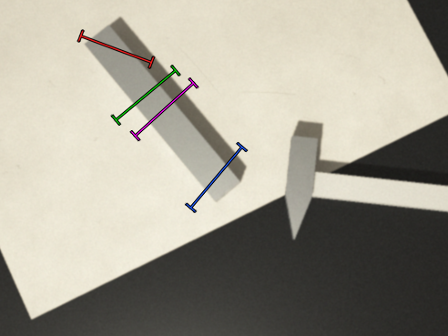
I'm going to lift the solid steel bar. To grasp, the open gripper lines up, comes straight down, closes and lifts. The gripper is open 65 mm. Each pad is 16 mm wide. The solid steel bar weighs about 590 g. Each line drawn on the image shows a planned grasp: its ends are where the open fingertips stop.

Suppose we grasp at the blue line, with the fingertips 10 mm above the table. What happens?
It swings in the fingers, since they grip too far from its center of mass.
